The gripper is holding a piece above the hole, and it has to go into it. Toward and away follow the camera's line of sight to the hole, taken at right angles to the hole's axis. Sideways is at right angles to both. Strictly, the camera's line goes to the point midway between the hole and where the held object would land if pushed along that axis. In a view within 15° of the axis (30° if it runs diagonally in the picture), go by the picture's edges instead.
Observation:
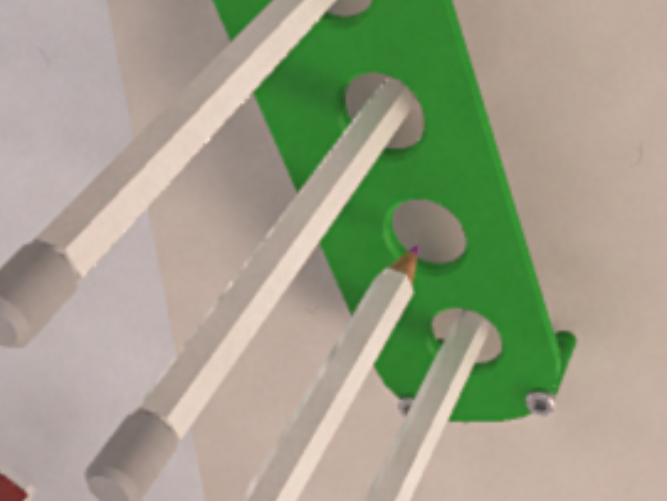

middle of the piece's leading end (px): [416, 246]
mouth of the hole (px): [425, 238]
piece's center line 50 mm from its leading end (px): [312, 425]
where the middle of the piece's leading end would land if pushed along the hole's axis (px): [420, 240]

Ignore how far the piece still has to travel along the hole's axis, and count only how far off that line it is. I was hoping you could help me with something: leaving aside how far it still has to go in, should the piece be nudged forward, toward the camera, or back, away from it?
forward

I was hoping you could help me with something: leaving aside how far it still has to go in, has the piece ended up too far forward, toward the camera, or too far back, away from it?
back
